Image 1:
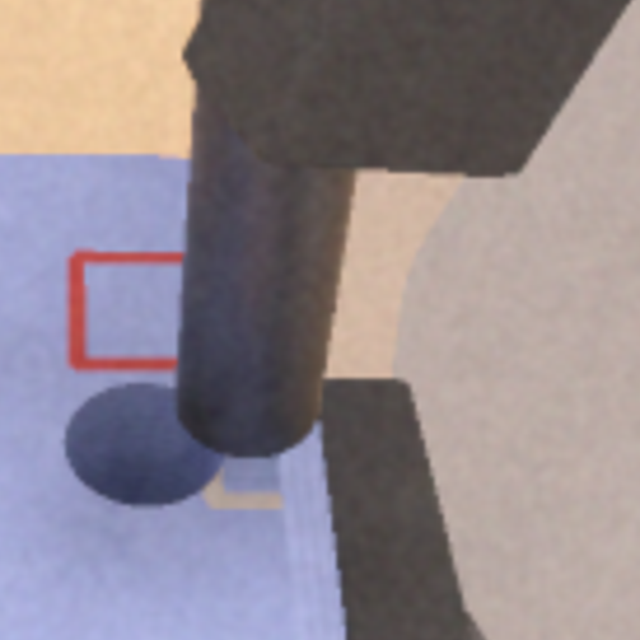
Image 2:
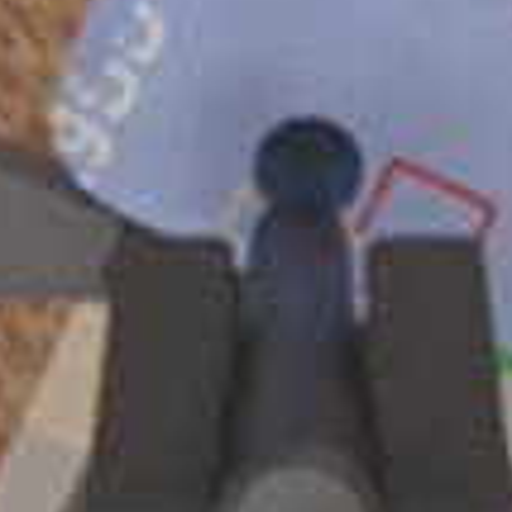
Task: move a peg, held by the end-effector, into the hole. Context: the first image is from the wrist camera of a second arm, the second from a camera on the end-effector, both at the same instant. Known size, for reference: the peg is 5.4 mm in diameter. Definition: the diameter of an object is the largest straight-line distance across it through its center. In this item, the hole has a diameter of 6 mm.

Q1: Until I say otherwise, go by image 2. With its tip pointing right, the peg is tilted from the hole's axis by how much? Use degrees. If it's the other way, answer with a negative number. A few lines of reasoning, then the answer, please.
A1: Tip at (299, 244)
30 mm back along its center line: (299, 434)
If it were straight, that would be at (299, 445)
The difference has a component of 0.4 px right
At about 26.52 px/mm, that's 0.4 / 26.52 = 0.0 mm
Its back end leans asin(0.0 / 30) = 0° that way
Answer: 0
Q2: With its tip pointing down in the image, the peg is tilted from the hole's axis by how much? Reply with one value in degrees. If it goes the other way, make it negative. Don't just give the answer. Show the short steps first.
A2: Tip at (299, 244)
30 mm back along its center line: (299, 434)
If it were straight, that would be at (299, 445)
The difference has a component of 11.7 px up in the image
At about 24.66 px/mm, that's 11.7 / 24.66 = 0.5 mm
Its back end leans asin(0.5 / 30) = 1° that way, so its tip points down in the image
Answer: 1
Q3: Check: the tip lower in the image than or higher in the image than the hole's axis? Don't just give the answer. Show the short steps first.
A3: Tip at (299, 244), hole at (308, 170)
Gap along the axis ≈ 0.2 mm
Pushed straight in, it lands at (299, 243)
Its miss has a component of 73.5 px down in the image
Scale that way ≈ 18.08 px/mm
Offset = 73.5 / 18.08 = 4.1 mm
Answer: lower
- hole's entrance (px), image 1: (144, 443)
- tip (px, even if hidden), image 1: (245, 412)
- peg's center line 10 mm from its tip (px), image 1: (267, 218)
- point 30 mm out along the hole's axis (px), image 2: (311, 342)
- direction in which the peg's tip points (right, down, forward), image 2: [-0.01, -0.25, 0.97]
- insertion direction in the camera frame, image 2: [-0.01, -0.27, 0.96]
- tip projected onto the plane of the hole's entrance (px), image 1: (245, 415)
